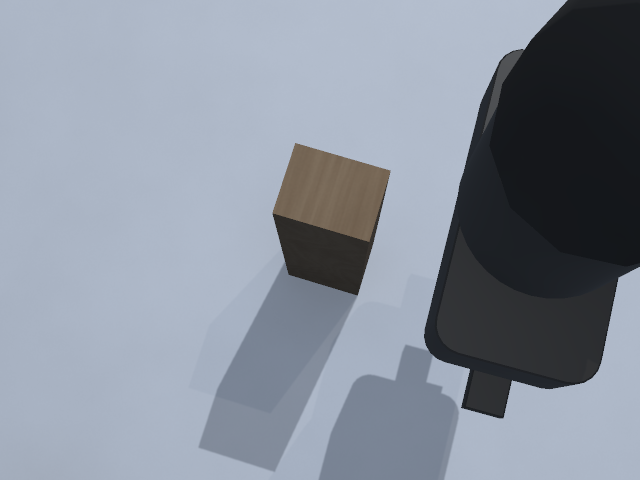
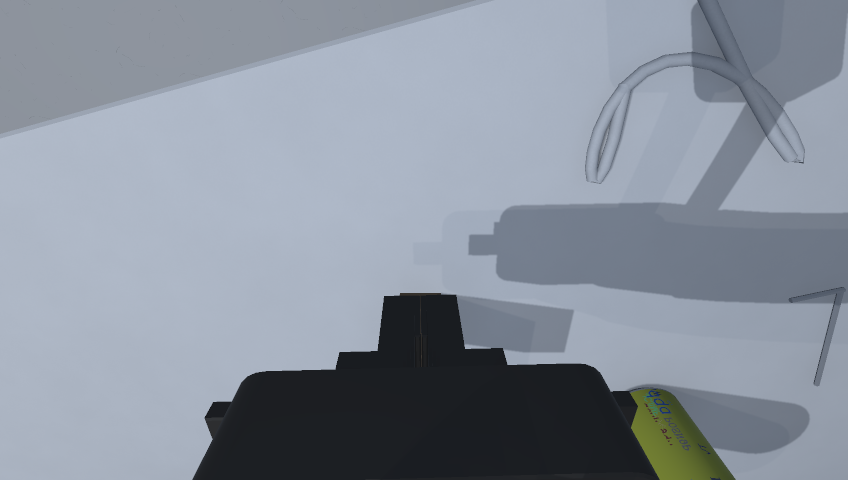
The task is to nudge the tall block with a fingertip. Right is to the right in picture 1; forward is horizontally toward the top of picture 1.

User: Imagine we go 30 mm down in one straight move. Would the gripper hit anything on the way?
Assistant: No
